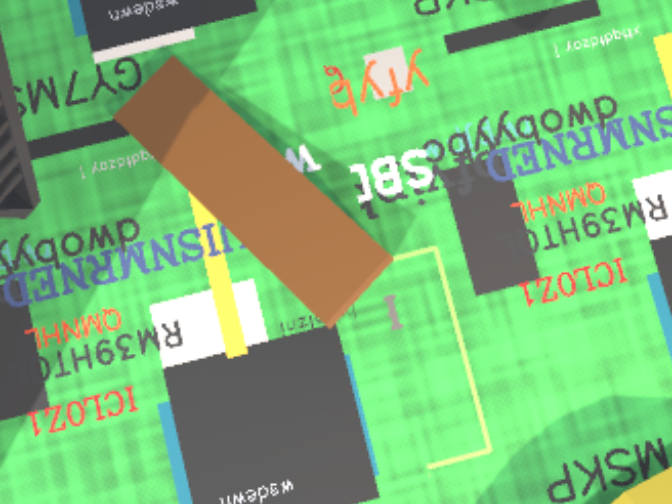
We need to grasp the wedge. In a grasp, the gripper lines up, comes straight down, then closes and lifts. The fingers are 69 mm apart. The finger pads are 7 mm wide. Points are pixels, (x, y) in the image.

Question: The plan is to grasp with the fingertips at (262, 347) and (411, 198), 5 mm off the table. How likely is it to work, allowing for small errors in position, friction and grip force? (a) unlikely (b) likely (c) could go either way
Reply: b
